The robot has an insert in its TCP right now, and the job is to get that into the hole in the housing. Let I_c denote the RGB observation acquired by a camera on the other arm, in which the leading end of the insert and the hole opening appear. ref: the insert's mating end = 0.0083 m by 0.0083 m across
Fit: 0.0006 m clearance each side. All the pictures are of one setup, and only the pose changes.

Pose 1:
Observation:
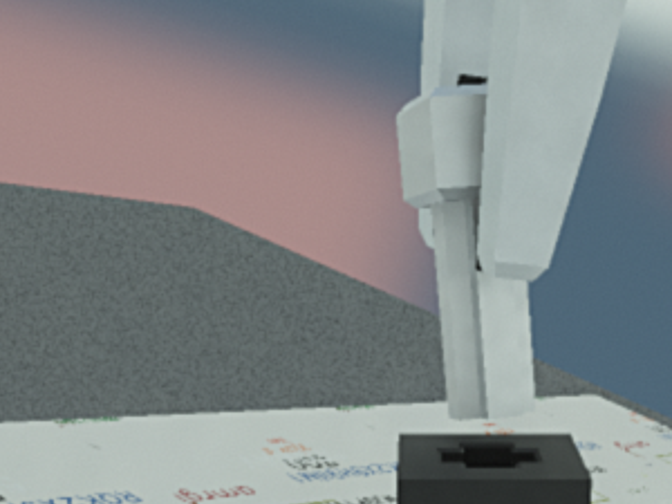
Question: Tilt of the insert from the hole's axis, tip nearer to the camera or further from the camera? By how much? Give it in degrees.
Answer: nearer, 7°
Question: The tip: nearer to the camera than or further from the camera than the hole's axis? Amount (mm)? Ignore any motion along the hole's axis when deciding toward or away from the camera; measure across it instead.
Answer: further, 7.8 mm
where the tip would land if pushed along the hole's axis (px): (491, 436)

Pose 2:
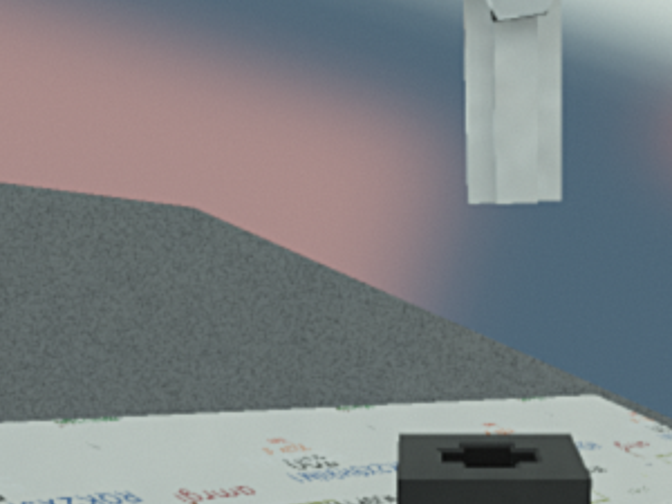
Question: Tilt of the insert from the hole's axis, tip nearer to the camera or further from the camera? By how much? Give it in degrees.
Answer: nearer, 1°
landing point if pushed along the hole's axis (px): (506, 455)

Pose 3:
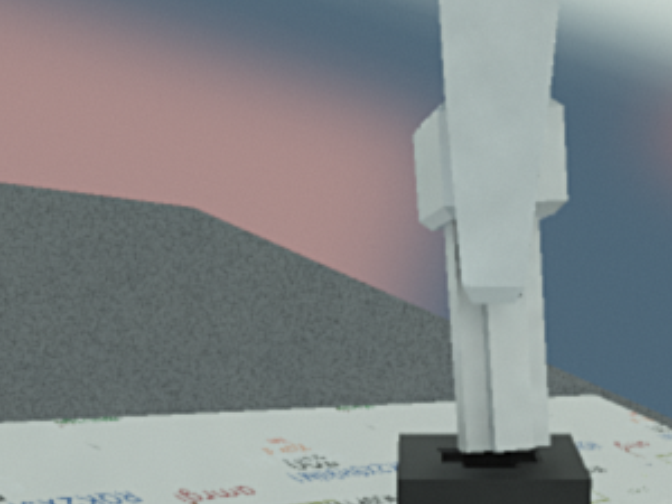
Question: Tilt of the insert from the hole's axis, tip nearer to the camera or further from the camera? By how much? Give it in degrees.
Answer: nearer, 10°
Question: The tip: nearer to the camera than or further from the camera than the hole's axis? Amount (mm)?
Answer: nearer, 1.0 mm
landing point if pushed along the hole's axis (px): (503, 457)

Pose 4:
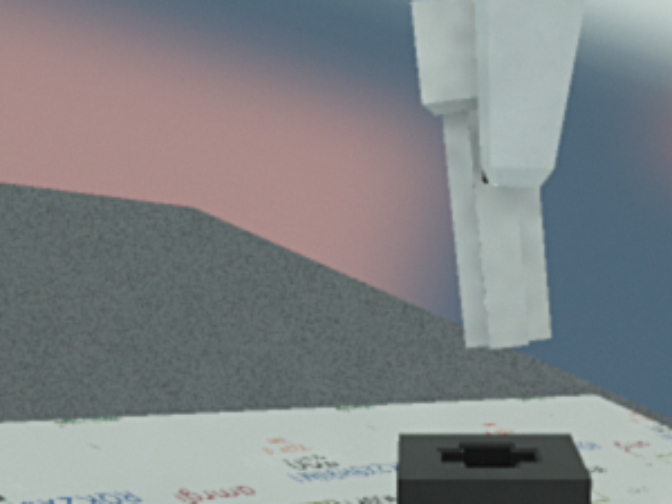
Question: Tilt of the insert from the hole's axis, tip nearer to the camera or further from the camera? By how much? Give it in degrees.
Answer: 0°
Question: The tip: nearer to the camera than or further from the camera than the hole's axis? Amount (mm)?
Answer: further, 3.2 mm
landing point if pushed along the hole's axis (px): (504, 447)

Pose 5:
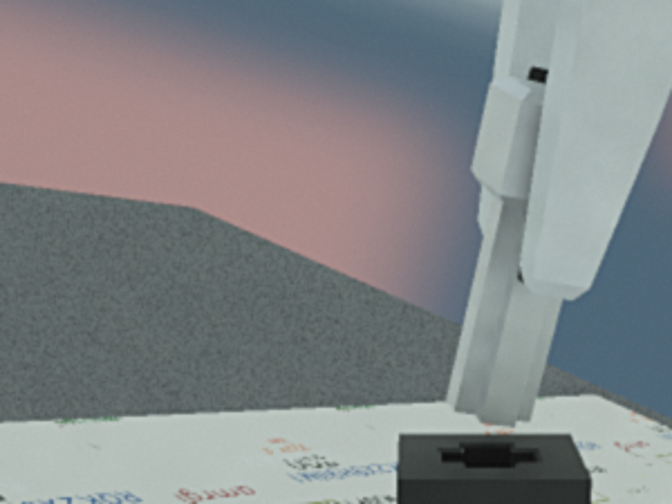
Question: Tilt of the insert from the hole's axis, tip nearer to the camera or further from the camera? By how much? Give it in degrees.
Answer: further, 5°
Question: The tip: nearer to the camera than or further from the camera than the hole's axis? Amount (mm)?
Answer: further, 7.7 mm
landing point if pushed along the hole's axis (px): (487, 436)

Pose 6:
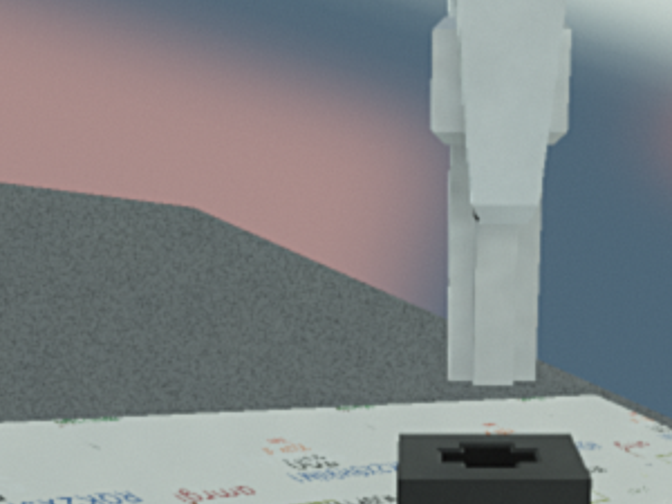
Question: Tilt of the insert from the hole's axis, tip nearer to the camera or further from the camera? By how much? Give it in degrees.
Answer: 0°
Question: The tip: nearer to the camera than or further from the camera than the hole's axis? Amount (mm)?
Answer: 0.0 mm
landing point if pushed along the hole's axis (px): (489, 454)

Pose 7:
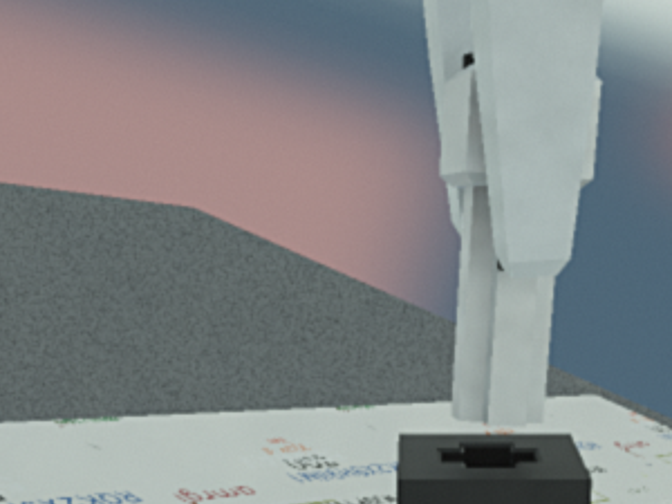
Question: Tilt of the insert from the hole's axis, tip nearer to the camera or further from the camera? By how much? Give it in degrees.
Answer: nearer, 5°
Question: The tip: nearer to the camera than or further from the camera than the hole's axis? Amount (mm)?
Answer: nearer, 1.3 mm
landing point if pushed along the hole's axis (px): (495, 458)

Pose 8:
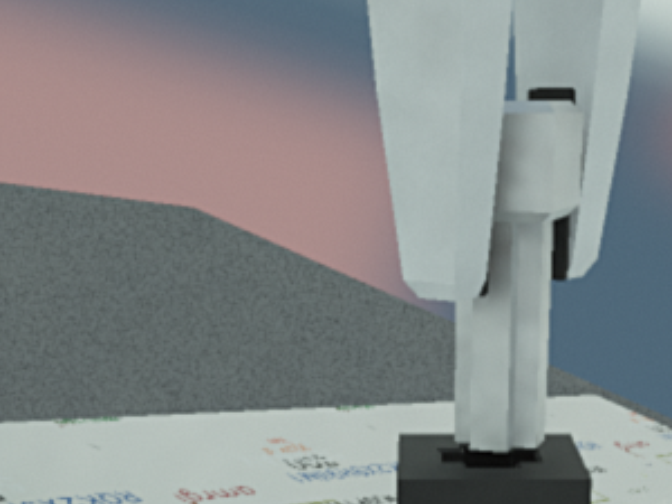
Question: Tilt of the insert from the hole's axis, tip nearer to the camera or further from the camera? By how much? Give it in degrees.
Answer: 0°
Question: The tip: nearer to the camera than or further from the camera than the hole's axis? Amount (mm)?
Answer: further, 1.4 mm
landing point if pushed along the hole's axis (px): (499, 451)
